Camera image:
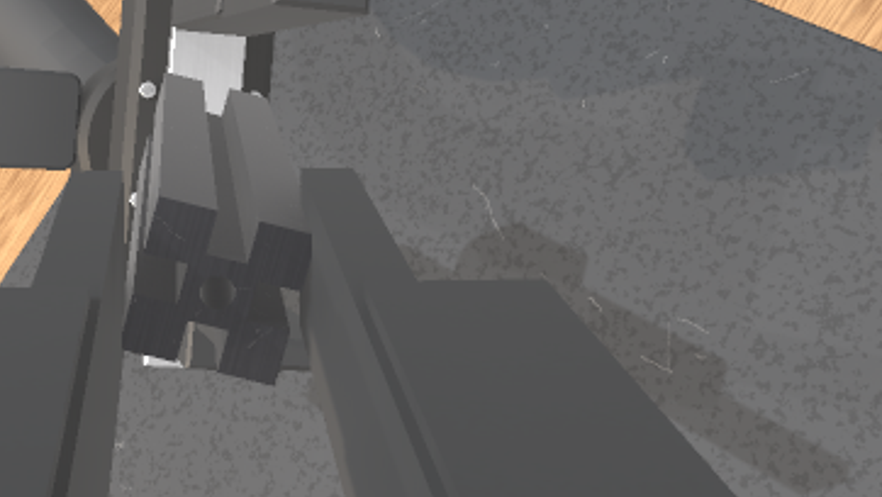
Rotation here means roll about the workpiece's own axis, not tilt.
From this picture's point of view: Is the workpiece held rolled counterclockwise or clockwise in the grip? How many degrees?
15° clockwise
